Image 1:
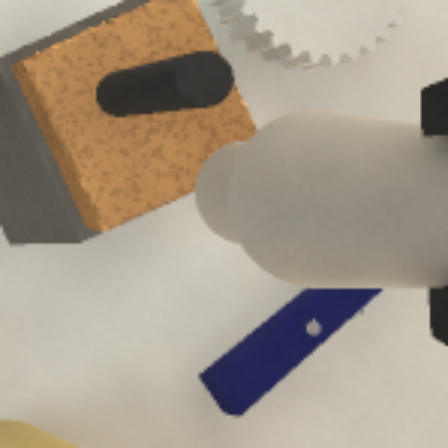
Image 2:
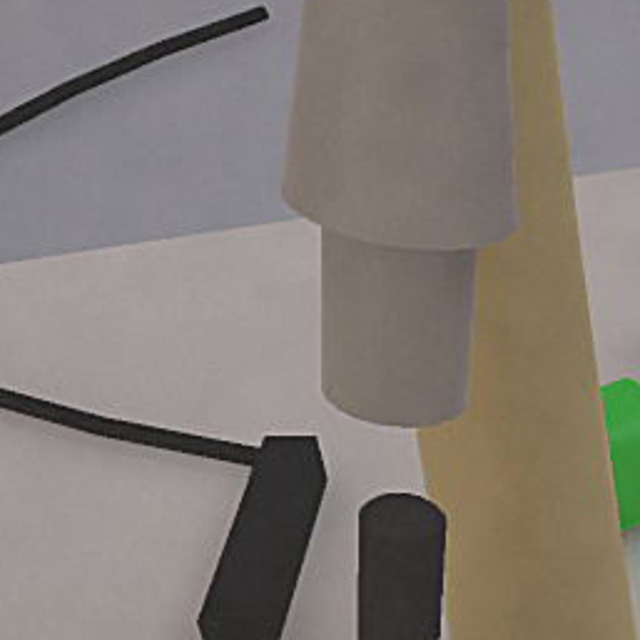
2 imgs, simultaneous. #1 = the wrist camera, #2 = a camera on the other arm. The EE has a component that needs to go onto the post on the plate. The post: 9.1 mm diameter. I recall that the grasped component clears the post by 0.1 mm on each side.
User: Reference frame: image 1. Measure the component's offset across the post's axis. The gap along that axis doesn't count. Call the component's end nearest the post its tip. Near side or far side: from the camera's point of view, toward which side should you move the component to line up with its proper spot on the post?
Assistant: Near side
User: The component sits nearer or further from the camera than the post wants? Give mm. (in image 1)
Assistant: Further, 3.4 mm.
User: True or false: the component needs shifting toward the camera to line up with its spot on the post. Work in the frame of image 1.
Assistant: True
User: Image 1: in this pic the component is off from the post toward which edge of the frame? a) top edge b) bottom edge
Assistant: b
